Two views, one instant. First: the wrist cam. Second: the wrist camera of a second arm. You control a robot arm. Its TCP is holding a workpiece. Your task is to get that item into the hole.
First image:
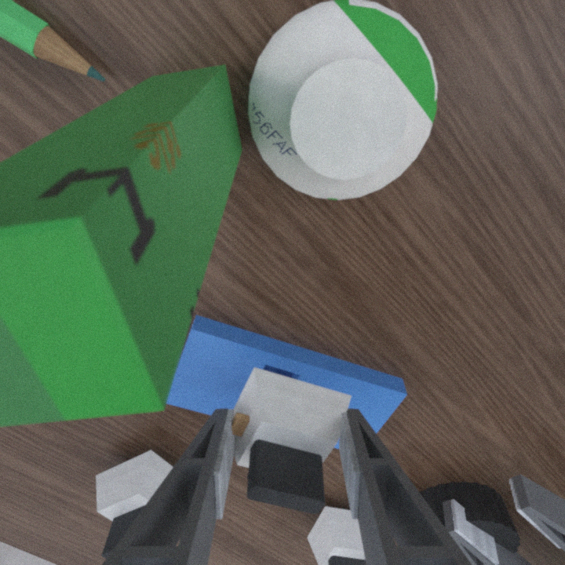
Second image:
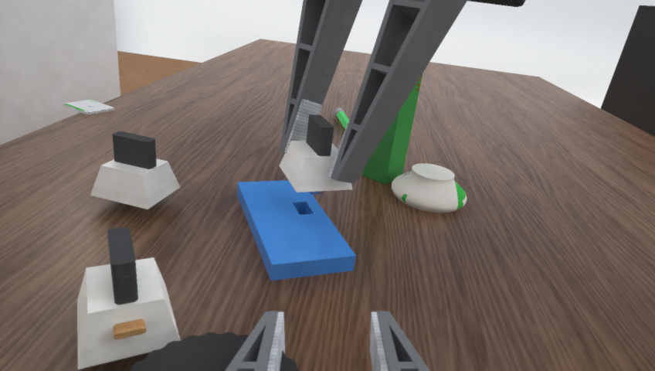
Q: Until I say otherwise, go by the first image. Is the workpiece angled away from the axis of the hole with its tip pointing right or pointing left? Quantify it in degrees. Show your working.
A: Tip at (286, 395)
30 mm back along its center line: (286, 477)
If it were straight, that would be at (286, 477)
The difference has a component of 0.0 px right
At about 3.64 px/mm, that's 0.0 / 3.64 = 0.0 mm
Its tail end leans asin(0.0 / 30) = 0° that way
Final answer: 0 degrees

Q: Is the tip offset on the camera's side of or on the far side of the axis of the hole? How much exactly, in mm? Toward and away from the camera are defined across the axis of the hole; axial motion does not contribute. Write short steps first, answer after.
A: The first image: tip at (286, 395), hole at (279, 377)
The second image: tip at (313, 189), hole at (303, 207)
Let g be the gap along the axis, d the offset away from the first image's camera, and s the offset to the right in the first image
s ≈ 2.6 mm
In the first image it looks 5.6 mm out along the axis: 0.71 g + 0.71 d - 0.01 s = 5.6
In the second image it looks 9.8 mm out along the axis: 0.89 g - 0.3 d - 0.34 s = 9.8
Solving: g = 11.0 mm, d = -3.1 mm
Final answer: camera's side, 3.1 mm

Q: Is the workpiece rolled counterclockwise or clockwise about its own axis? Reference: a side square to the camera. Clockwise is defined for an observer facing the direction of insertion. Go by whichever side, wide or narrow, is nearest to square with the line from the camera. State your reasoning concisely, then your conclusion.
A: Across its tip, its midline runs from (270, 390) to (302, 399)
Square to the camera, that would run from (268, 395) to (303, 395)
So it's rolled about 22° clockwise
Final answer: clockwise

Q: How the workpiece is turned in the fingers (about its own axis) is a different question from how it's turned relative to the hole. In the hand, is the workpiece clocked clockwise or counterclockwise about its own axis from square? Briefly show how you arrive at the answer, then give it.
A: Across its tip, its midline runs from (270, 390) to (302, 399)
Square in the fingers, that would run from (268, 395) to (303, 395)
So it's rolled about 22° clockwise
Final answer: clockwise

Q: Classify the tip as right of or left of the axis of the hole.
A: right
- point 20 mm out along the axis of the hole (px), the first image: (278, 423)
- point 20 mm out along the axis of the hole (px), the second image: (307, 172)
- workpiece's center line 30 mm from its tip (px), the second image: (319, 133)
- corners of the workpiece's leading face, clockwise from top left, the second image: (303, 185), (315, 184), (322, 194), (310, 194)
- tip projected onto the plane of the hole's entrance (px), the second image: (310, 208)
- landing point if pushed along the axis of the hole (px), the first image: (286, 371)
